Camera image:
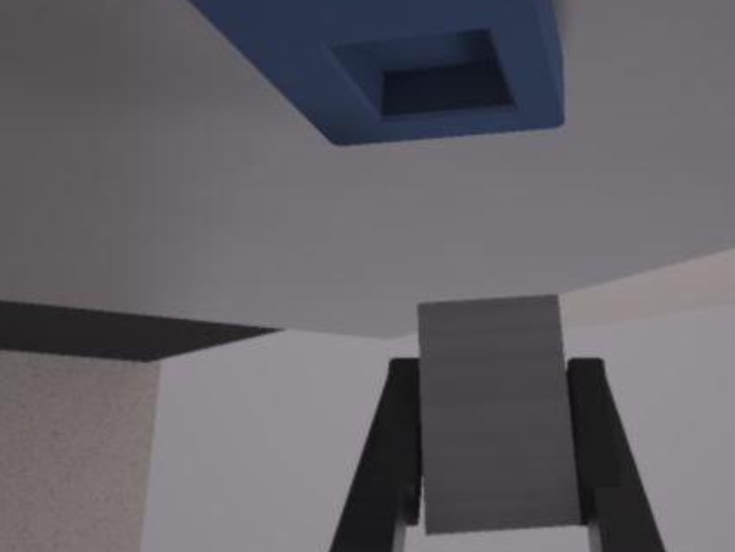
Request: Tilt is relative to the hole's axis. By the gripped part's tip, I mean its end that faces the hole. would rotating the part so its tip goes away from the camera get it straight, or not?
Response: no

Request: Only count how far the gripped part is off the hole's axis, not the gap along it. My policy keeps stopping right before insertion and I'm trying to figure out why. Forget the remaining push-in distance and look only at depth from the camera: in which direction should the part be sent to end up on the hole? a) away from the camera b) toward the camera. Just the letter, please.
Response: b

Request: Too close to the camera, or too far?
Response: Too far.

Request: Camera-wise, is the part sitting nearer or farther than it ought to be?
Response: farther

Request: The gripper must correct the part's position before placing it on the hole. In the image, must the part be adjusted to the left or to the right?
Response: To the left

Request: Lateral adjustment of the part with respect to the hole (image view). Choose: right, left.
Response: Left

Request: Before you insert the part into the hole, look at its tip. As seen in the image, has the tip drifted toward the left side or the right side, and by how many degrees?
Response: The left side, 4 degrees
